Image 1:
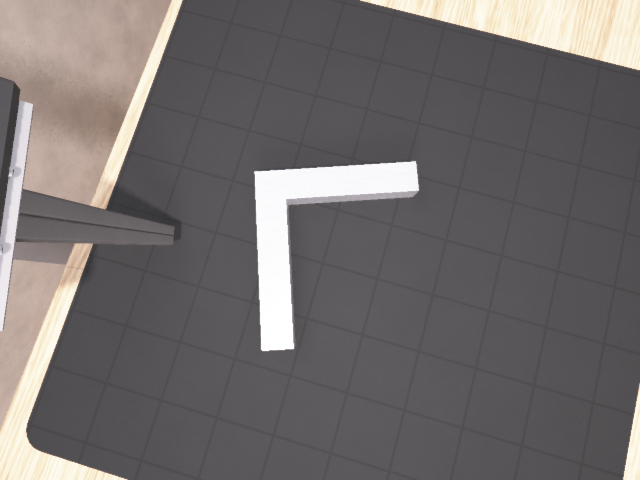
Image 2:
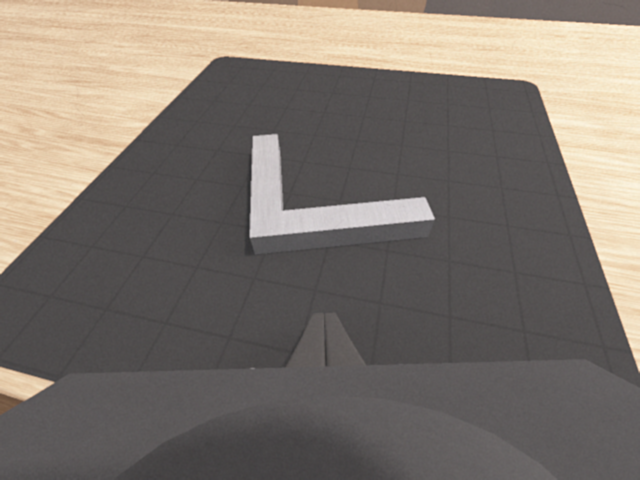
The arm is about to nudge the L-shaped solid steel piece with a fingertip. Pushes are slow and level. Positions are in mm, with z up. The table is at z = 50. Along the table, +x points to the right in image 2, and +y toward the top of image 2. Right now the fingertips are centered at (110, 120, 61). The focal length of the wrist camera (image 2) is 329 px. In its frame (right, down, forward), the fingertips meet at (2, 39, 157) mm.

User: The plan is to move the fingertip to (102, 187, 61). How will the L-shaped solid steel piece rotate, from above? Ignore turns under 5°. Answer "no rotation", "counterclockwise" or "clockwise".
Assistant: no rotation

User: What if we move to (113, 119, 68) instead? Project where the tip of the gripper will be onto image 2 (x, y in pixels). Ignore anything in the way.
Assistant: (330, 317)
